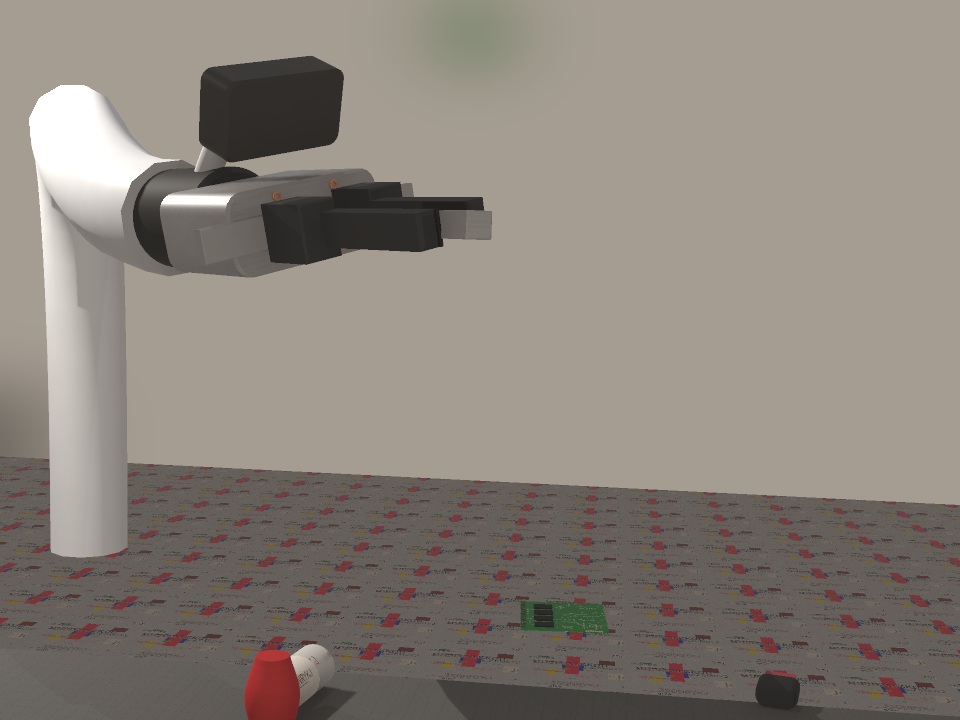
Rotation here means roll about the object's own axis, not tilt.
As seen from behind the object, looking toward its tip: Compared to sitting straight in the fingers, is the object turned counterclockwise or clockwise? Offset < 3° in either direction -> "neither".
counterclockwise

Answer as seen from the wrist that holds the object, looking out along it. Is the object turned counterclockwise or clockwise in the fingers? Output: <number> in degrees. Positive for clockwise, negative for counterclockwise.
-13.3

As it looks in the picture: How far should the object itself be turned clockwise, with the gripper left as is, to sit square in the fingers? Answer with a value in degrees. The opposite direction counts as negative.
-13.3
